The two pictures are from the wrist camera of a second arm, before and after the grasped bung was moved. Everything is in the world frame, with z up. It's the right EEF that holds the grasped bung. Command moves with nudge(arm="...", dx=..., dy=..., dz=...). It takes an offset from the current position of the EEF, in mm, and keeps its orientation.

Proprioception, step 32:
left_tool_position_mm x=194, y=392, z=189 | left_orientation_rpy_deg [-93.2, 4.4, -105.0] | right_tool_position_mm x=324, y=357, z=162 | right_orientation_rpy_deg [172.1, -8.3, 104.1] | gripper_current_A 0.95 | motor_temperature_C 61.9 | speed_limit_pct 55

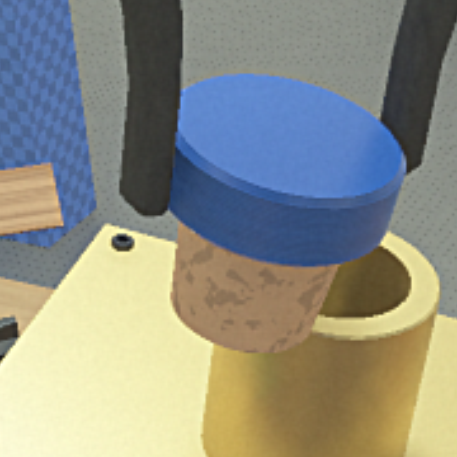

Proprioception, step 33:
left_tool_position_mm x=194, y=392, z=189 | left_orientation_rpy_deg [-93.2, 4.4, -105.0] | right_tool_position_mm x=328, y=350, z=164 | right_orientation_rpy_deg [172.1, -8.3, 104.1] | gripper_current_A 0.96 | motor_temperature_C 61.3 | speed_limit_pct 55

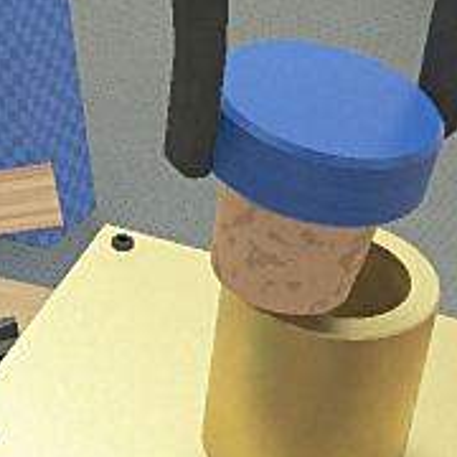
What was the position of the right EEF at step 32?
x=324, y=357, z=162

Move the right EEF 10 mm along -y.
nudge(arm="right", dx=0, dy=-10, dz=0)
